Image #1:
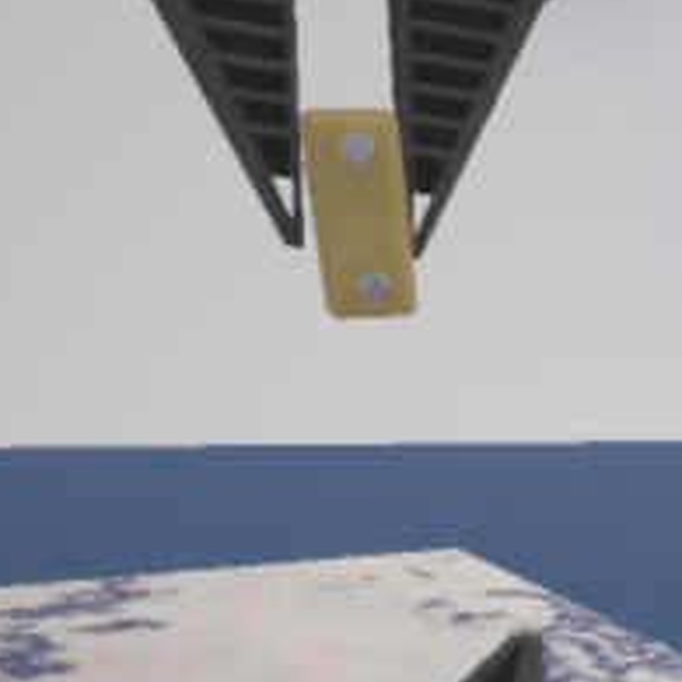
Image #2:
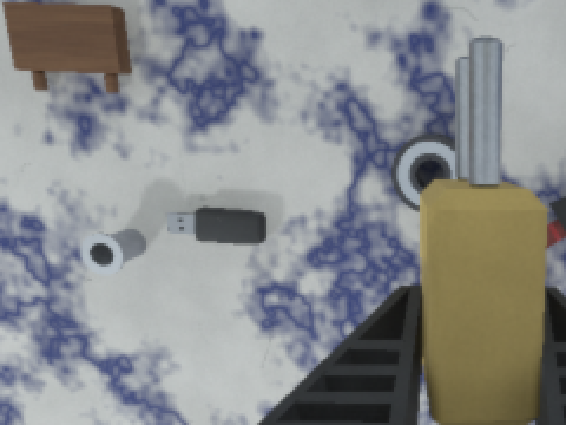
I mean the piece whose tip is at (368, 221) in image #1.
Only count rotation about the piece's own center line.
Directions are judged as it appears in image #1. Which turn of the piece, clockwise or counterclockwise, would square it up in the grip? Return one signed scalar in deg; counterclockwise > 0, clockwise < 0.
-7
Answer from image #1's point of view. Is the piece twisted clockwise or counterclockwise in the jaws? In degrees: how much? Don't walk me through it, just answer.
counterclockwise, 7 degrees
